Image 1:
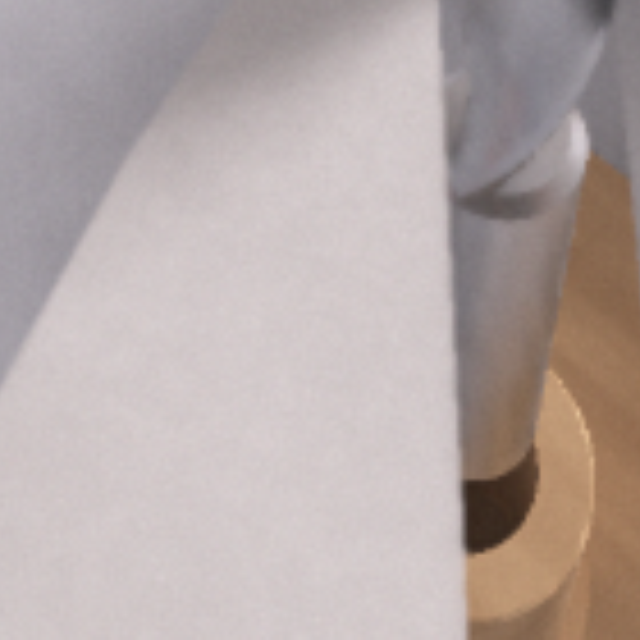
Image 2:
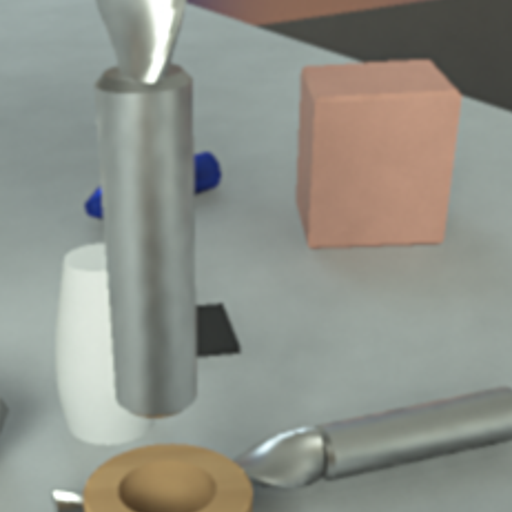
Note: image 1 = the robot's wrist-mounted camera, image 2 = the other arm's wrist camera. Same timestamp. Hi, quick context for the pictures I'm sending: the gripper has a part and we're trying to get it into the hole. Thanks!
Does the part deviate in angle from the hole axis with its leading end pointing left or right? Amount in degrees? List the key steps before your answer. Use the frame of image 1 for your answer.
Leading end at (470, 410)
50 mm back along its center line: (511, 55)
If it were straight, that would be at (514, 55)
The difference has a component of 2.9 px left
At about 16.9 px/mm, that's 2.9 / 16.9 = 0.2 mm
Its upper end leans asin(0.2 / 50) = 0° that way
So: 0°
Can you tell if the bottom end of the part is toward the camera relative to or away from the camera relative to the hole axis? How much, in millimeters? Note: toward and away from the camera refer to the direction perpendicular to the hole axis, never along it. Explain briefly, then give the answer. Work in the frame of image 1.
Image 1: leading end at (470, 410), hole at (459, 463)
Image 2: leading end at (156, 401), hole at (167, 488)
Let g be the gap along the axis, d the offset away from image 1's camera, and s the offset to the right in image 1
s ≈ 0.4 mm
In image 1 it looks 3.7 mm out along the axis: 0.34 g + 0.94 d = 3.7
In image 2 it looks 11.6 mm out along the axis: 0.81 g - 0.48 d - 0.34 s = 11.6
Solving: g = 13.9 mm, d = -1.1 mm
So: toward, 1.1 mm
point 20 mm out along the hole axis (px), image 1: (471, 361)
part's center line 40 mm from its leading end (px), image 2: (143, 89)
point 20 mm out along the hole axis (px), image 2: (162, 362)
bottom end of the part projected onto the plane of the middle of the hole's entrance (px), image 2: (160, 485)
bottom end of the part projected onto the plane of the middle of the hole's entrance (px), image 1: (462, 478)
